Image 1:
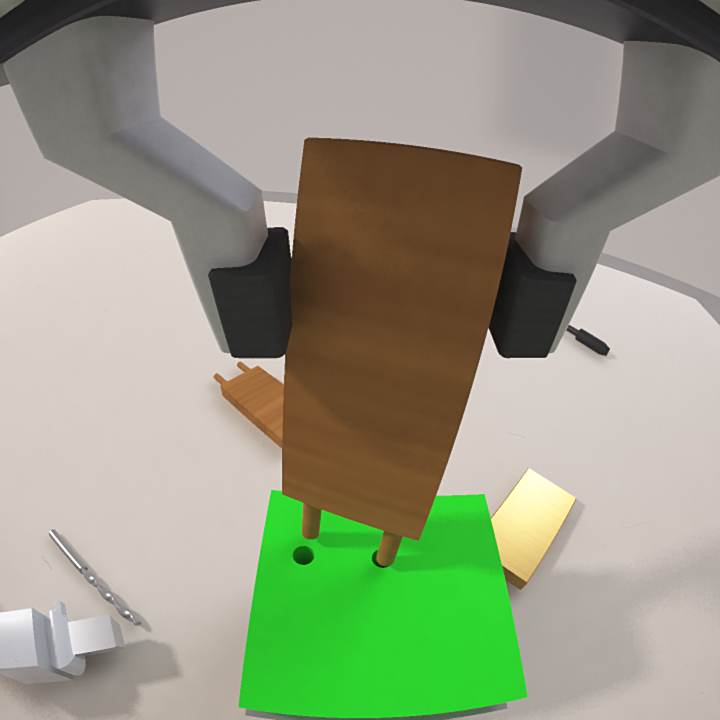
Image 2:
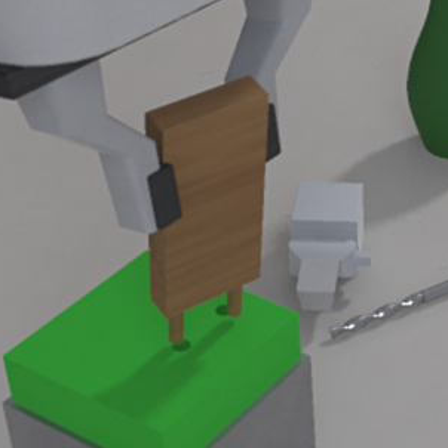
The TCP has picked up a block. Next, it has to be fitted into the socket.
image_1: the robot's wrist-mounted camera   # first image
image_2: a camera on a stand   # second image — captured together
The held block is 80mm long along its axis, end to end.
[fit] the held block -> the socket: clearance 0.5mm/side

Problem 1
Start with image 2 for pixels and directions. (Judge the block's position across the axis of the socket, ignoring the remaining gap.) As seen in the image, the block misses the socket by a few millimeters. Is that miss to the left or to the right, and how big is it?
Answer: To the right, 0.7 mm

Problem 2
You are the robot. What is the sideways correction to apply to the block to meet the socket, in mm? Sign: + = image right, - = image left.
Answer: -0.7 mm

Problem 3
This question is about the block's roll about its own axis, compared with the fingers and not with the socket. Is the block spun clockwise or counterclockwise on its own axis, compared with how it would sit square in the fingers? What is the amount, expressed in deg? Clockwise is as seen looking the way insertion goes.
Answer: 18° clockwise

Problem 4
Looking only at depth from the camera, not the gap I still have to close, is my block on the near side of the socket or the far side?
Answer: It's on the near side.

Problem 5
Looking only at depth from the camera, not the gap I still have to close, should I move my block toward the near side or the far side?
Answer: Toward the far side.

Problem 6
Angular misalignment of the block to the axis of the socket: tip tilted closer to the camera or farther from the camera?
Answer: farther

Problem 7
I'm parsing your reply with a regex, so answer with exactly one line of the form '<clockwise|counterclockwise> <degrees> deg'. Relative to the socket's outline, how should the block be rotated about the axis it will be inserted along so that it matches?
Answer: counterclockwise 20 deg

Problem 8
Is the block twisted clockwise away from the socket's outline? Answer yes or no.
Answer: Yes
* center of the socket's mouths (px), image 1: (343,557)
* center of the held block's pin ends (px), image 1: (346,547)
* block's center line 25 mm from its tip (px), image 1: (361,471)
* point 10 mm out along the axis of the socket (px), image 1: (343,538)
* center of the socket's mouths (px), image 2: (203,327)
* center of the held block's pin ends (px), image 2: (205,326)
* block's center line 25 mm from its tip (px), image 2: (206,263)
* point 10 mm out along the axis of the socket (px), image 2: (200,299)
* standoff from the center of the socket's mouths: 1.8 mm
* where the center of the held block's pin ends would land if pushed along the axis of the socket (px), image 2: (206,331)
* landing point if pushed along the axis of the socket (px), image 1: (346,551)
